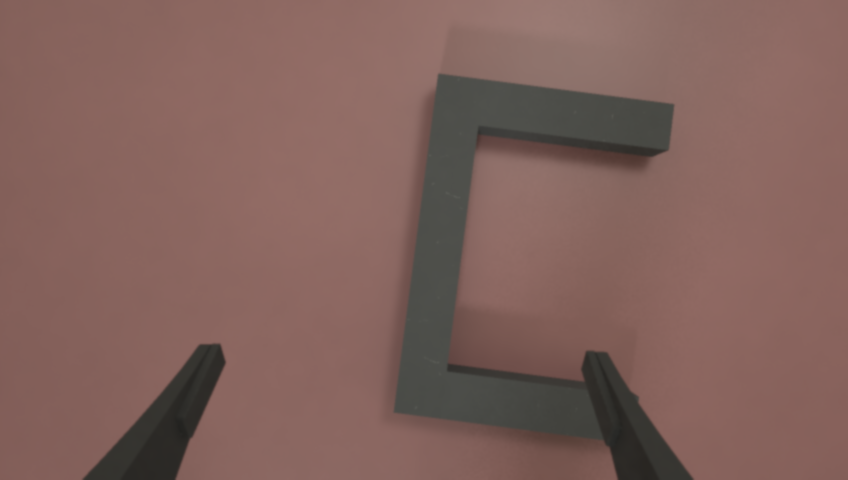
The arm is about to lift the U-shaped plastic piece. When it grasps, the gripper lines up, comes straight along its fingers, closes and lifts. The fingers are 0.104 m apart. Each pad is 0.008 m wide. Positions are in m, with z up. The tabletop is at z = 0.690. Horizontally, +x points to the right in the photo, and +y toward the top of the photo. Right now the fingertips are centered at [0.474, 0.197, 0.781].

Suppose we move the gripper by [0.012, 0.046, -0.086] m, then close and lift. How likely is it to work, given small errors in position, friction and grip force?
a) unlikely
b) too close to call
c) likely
c

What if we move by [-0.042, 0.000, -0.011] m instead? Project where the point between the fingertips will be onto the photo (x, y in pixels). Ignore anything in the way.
[269, 348]

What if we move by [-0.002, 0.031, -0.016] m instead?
[399, 249]

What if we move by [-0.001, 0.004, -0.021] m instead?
[403, 331]

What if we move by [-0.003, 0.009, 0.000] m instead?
[393, 323]

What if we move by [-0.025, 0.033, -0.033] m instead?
[338, 243]

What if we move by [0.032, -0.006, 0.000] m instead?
[515, 377]

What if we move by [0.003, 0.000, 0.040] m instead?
[408, 396]
